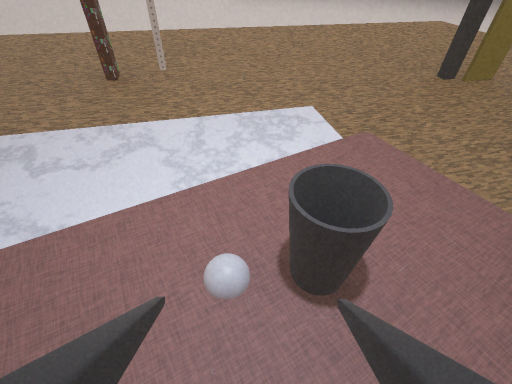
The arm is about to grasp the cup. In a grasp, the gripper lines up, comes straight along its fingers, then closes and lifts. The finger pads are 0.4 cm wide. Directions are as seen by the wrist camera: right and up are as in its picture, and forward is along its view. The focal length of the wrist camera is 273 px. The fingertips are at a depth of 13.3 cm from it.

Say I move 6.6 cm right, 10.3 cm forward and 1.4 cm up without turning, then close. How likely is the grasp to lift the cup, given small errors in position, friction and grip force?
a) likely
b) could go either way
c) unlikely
a

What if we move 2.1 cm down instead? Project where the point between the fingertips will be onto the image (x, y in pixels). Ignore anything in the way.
(251, 345)

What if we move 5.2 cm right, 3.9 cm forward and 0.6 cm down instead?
(334, 285)

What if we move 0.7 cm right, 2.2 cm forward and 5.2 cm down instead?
(265, 377)

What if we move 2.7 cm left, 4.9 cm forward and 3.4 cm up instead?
(212, 220)

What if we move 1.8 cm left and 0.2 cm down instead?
(214, 306)

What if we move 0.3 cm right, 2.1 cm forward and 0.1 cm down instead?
(257, 288)
